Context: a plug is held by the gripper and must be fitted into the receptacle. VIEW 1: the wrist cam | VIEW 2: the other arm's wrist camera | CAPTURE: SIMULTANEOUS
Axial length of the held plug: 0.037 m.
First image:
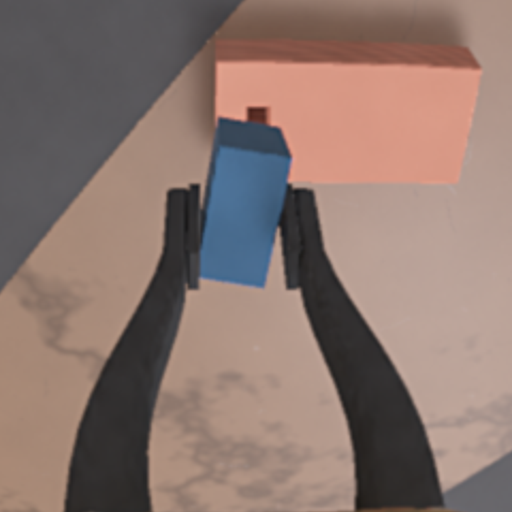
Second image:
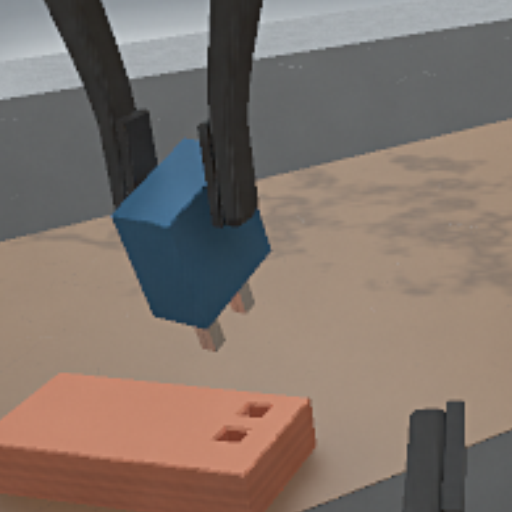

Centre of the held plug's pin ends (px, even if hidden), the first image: (236, 164)
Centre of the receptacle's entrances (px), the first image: (256, 137)
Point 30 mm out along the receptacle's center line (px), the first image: (263, 205)
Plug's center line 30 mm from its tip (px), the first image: (241, 207)
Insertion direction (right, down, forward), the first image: [0.00, -0.63, 0.78]
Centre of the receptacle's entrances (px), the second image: (243, 421)
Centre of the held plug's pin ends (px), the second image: (229, 325)
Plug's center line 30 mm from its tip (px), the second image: (187, 209)
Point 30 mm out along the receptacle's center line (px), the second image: (224, 300)
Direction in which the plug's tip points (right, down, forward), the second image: [0.12, 0.64, 0.76]
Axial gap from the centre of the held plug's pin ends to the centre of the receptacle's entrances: 29.5 mm
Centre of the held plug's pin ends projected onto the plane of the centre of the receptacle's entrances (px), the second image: (248, 447)
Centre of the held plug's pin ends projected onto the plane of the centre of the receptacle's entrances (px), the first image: (233, 100)
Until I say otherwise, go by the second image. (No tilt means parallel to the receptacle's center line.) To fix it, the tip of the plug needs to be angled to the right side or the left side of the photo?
It needs to be angled to the left side.
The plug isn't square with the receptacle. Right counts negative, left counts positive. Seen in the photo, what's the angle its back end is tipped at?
9°
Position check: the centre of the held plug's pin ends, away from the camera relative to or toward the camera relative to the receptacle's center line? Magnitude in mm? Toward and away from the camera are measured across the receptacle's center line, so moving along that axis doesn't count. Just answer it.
Toward, 12.5 mm
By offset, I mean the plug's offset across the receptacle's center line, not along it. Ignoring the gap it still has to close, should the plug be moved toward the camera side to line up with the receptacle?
No
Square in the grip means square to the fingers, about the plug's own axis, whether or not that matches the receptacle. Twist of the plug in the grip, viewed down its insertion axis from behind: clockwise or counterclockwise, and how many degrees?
Clockwise 10°
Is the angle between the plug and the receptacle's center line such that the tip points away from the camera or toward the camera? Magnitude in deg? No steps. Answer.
Away, 16°
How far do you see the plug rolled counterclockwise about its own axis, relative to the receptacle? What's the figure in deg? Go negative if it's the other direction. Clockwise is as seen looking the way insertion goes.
-10
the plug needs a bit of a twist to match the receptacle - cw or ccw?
ccw
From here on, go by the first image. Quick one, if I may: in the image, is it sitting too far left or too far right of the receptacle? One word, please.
left
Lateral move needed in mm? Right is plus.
5.2 mm
